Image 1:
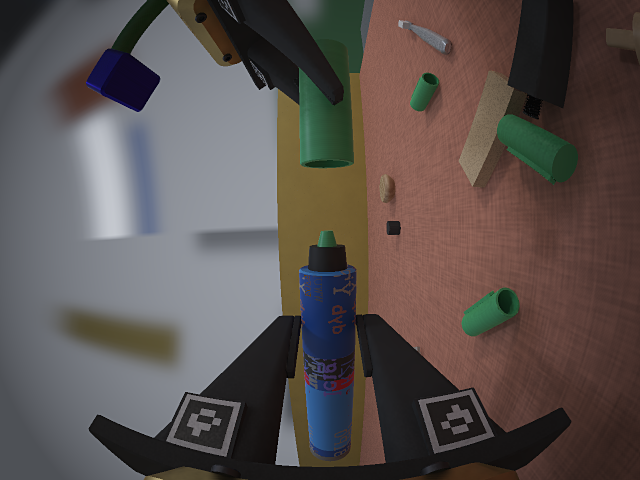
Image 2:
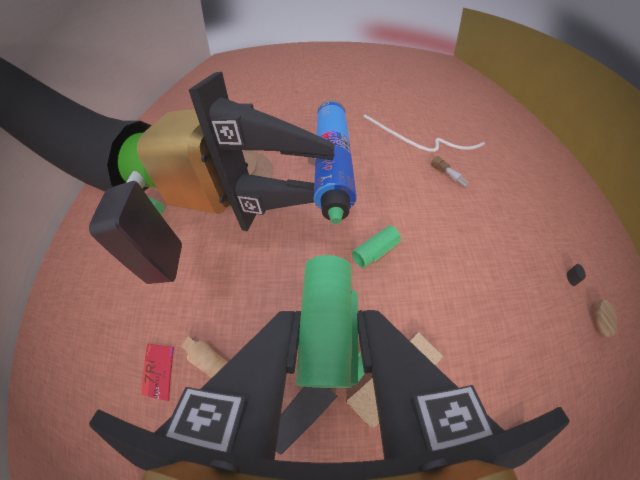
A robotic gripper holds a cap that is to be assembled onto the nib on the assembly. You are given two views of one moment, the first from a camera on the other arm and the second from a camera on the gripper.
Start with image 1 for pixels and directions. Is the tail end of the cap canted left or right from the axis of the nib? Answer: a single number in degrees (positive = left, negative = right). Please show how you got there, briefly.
Leading end at (327, 164)
30 mm back along its center line: (324, 89)
If it were straight, that would be at (325, 90)
The difference has a component of 0.6 px left
At about 2.65 px/mm, that's 0.6 / 2.65 = 0.2 mm
Its tail end leans asin(0.2 / 30) = 0° that way
Final answer: 0

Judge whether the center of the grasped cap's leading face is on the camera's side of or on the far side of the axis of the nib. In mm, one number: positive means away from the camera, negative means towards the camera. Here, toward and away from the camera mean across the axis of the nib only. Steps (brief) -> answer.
Image 1: leading end at (327, 164), nib at (326, 230)
Image 2: leading end at (328, 267), nib at (336, 221)
Let g be the gap along the axis, d the offset away from image 1's camera, and s the offset to the right in image 1
s ≈ 0.6 mm
In image 1 it looks 24.0 mm out along the axis: 1.0 g + 0.05 d = 24.0
In image 2 it looks -3.8 mm across the axis (right is positive): 1.0 d - 0.04 s = -3.8
Solving: g = 24.2 mm, d = -3.8 mm
Final answer: -3.8

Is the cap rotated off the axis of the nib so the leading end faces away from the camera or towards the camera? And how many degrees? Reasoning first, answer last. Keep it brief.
If it were straight, the cap would be seen about 102° from end-on
It's seen about 100° from end-on
Its tail end leans 102 - 100 = 2° towards the camera, so its leading end points away from the camera
Final answer: away, 2°
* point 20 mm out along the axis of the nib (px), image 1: (325, 177)
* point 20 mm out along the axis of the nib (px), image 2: (337, 257)
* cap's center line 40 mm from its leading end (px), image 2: (324, 364)
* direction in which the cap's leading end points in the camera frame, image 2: [0.04, -0.83, 0.56]
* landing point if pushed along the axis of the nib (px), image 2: (327, 222)
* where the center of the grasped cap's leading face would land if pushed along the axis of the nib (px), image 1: (328, 231)
